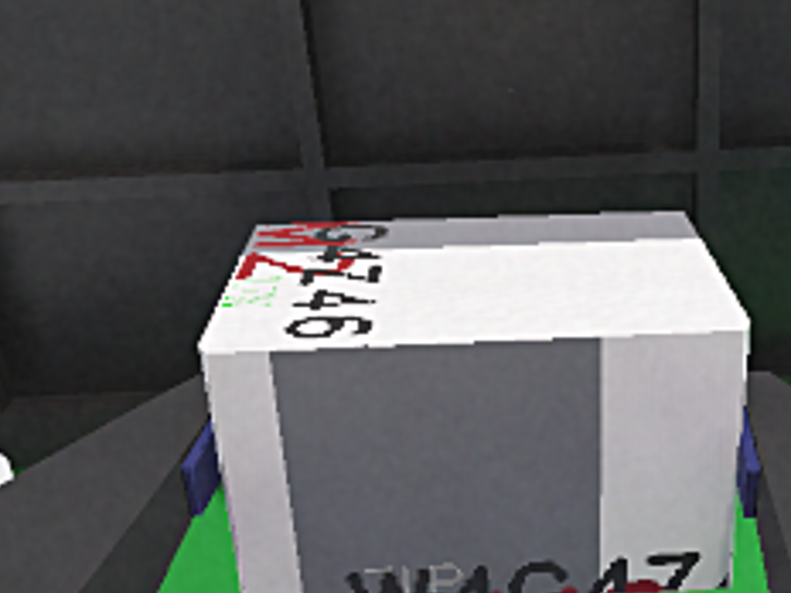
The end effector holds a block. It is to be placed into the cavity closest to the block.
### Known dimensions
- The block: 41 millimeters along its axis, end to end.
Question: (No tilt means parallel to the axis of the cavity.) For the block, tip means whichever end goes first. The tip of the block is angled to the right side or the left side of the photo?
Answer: It is angled to the left side.

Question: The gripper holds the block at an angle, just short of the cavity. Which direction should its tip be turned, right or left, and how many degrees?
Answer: Right, 4 degrees

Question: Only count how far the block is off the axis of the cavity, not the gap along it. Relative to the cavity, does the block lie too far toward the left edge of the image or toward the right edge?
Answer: It lies too far toward the left edge.

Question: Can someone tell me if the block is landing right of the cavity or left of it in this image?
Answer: It's landing left of it.

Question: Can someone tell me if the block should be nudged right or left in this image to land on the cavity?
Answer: It should be nudged right.

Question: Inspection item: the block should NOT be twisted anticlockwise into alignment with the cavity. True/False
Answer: False

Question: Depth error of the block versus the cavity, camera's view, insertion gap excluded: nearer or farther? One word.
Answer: nearer
